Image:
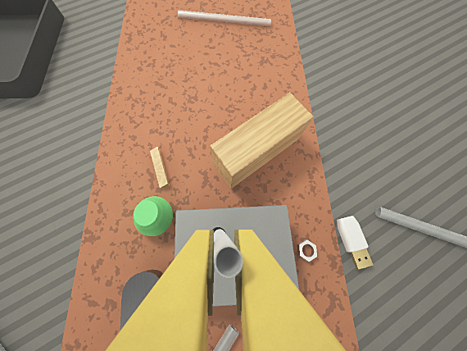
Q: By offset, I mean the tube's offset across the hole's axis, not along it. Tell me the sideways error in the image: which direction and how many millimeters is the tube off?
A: Right, 1.2 mm
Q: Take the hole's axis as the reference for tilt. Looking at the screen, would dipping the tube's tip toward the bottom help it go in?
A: Yes
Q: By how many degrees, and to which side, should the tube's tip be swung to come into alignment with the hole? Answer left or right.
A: 2 degrees, right
